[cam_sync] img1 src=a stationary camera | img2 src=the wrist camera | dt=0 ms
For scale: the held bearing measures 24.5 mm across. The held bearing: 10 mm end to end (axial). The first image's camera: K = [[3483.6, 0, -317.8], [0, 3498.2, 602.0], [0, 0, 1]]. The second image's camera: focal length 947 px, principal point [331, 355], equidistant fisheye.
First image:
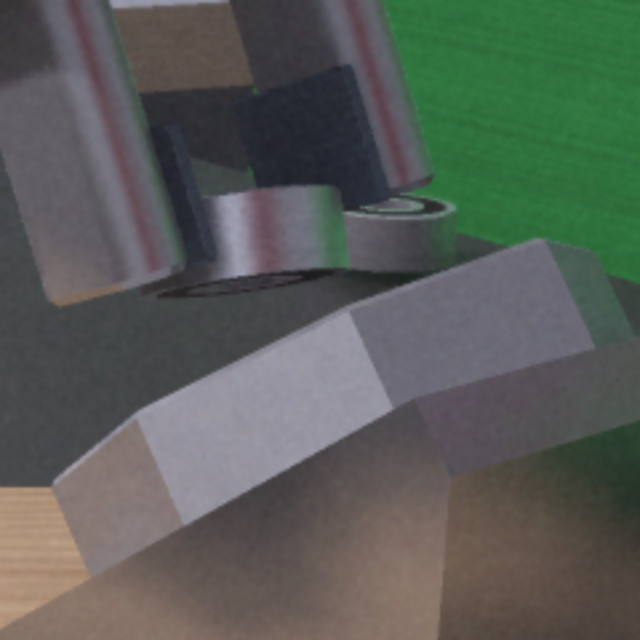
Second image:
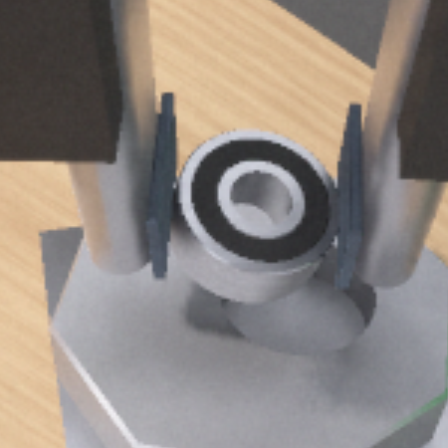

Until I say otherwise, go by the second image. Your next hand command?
Swing the held bearing's rear end 11.7 degrees left and 13.4 degrees away from the camera, pivoting on its leading end. Move the held bearing 9.4 mm right and 0.7 mm towards the camera. Then push it straight in.
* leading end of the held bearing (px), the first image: [244, 284]
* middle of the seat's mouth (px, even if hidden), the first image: [354, 354]
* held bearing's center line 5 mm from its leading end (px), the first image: [239, 242]
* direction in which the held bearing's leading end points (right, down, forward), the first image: [0.12, 0.99, -0.01]
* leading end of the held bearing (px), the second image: [246, 230]
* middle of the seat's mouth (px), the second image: [298, 292]
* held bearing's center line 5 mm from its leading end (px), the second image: [253, 213]
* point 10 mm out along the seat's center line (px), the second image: [305, 250]
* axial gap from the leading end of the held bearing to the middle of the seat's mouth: 12.2 mm
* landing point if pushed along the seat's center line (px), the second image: [241, 282]
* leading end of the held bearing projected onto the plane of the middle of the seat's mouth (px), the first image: [287, 379]

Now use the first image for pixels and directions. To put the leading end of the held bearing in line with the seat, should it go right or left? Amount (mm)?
right, 8.1 mm

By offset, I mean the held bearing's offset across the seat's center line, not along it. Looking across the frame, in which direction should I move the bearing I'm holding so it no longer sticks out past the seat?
To the right.

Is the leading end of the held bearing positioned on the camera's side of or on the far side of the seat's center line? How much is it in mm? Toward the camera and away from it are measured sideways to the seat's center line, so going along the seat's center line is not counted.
camera's side, 4.8 mm

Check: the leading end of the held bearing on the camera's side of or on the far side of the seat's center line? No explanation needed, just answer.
camera's side
